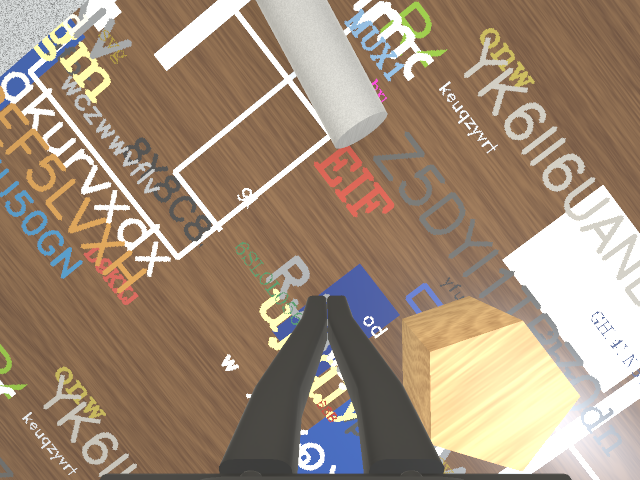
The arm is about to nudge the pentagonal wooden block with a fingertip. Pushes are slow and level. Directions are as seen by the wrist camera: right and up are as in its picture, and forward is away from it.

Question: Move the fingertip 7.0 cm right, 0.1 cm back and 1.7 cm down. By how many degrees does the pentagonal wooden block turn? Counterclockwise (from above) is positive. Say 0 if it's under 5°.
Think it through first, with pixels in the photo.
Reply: The push goes from (327, 308) to (462, 342).
In the photo, it goes mostly right.
The center of mass is at (470, 371). Projected to the push's height, it's at (474, 375).
The push's line passes above the center of mass.
Pushing right, above the center of mass, turns it clockwise.
Answer: -19
